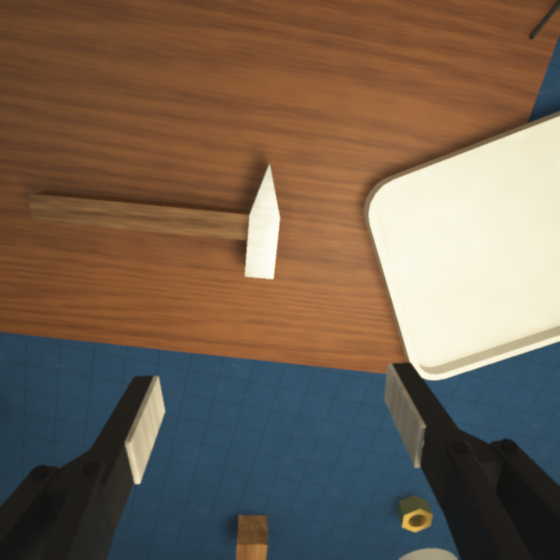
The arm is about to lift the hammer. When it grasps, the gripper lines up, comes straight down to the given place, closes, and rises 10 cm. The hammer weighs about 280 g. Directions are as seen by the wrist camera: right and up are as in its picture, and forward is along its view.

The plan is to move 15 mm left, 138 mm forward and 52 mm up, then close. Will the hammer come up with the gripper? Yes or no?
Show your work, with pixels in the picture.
Open fingertips: (197, 276) and (318, 271)
Their height above the table: 14 mm
Way in: clear.
The fingers overlap it by 8 mm from their tips.
Width at the pads: 22 mm
Once gripped, the pads press on it about 5° from head-on.
Weight: about 280 g
Center of mass: (250, 229), 33 mm horizontally from the middle of where it's gripped
The pads can hold that.
Answer: Yes

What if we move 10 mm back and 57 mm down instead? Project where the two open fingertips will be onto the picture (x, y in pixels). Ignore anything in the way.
(154, 540) and (391, 525)

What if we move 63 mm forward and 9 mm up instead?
(194, 347) and (356, 339)
